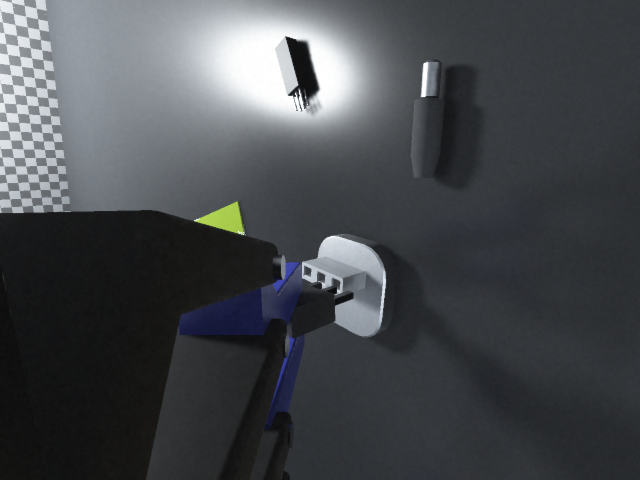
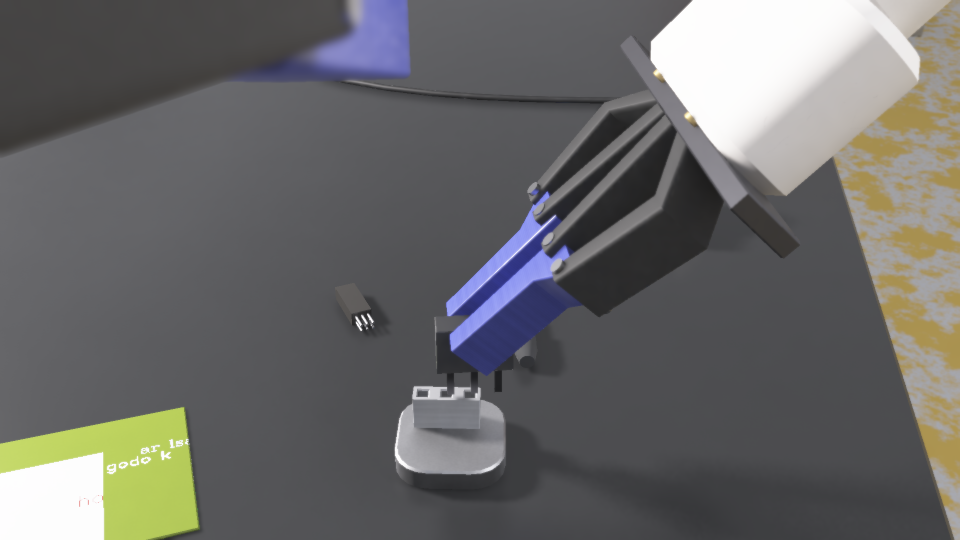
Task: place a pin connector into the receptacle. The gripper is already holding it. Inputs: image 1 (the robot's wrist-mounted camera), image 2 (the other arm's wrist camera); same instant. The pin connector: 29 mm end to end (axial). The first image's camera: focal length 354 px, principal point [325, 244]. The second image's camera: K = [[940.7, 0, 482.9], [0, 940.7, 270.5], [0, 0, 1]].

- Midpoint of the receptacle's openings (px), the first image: [321, 278]
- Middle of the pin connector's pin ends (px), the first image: [334, 289]
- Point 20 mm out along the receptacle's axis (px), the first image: [277, 290]
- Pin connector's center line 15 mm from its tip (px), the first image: [301, 300]
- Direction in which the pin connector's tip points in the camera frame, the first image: [0.74, -0.16, 0.66]
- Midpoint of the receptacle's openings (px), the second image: [446, 393]
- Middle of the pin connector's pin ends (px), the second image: [474, 391]
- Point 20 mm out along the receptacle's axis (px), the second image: [445, 345]
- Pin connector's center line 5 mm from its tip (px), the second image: [474, 379]
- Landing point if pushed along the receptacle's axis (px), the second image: [474, 395]
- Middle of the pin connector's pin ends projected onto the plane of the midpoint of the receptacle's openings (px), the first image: [338, 288]
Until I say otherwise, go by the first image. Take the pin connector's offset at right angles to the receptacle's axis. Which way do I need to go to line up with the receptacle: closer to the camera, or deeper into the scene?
Deeper into the scene.
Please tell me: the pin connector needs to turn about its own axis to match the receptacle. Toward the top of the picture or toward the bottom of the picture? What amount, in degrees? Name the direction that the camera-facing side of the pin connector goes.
Down, 6 deg
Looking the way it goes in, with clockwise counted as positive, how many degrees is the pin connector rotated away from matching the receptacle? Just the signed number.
-6
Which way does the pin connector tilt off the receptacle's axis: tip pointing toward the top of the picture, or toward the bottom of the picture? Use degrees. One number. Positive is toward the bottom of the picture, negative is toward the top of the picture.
0
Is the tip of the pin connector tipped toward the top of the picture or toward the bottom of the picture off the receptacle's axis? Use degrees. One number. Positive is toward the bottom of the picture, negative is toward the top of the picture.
0
